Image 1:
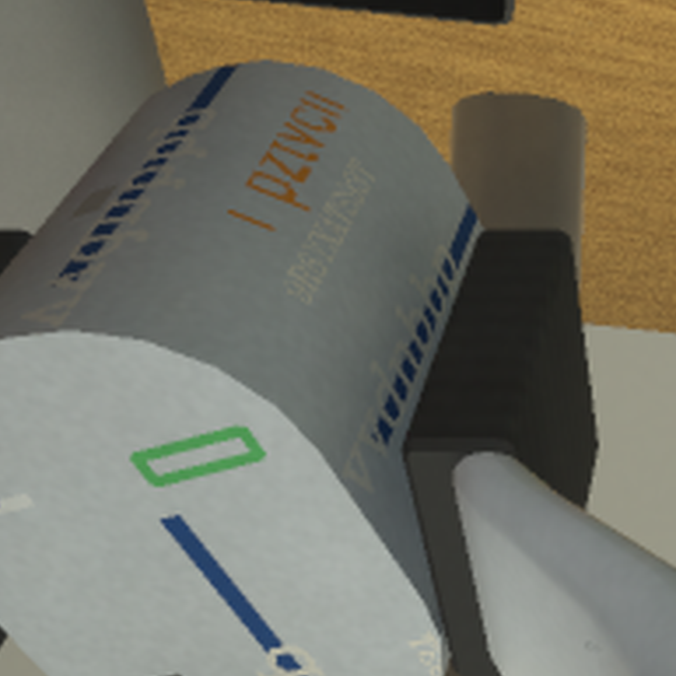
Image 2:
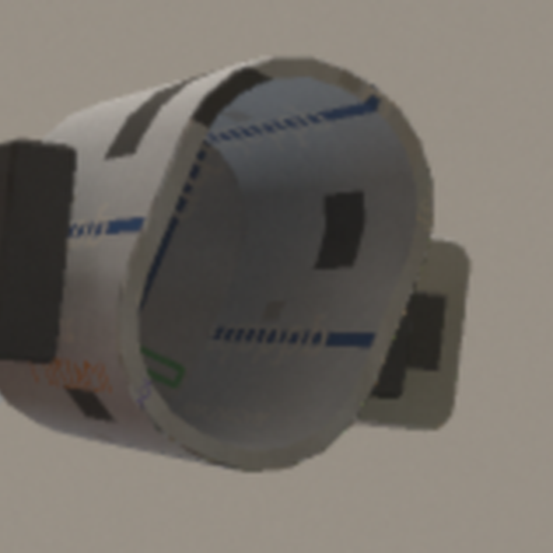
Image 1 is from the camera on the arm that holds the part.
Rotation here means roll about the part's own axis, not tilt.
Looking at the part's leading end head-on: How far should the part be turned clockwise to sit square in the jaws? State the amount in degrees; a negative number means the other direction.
-18
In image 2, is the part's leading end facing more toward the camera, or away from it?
Toward
